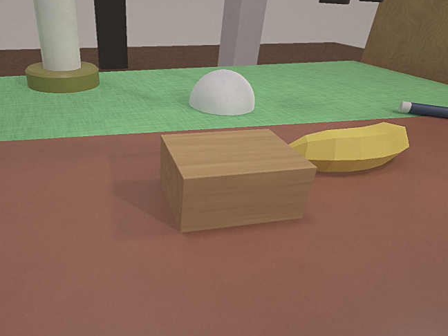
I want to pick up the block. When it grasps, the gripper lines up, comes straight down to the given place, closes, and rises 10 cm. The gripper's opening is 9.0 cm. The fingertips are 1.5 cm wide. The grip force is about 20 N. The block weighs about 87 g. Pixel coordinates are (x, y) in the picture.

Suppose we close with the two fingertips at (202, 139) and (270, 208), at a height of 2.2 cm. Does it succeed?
Yes.
